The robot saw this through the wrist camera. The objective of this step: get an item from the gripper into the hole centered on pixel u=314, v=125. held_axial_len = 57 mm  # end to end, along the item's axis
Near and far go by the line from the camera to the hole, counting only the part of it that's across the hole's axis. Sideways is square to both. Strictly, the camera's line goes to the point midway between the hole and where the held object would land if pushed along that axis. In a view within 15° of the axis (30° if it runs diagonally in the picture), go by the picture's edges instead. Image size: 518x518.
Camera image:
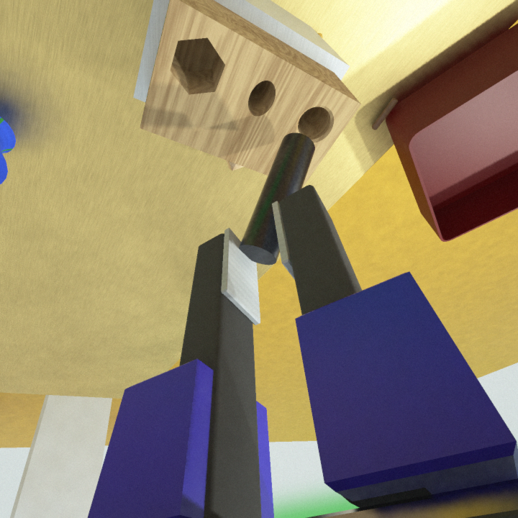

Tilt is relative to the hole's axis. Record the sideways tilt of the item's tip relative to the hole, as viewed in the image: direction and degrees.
Right, 32°
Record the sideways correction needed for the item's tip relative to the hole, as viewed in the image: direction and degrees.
Left, 32°
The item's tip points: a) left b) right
b
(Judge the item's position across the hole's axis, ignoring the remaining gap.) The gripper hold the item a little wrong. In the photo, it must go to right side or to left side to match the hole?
Right side
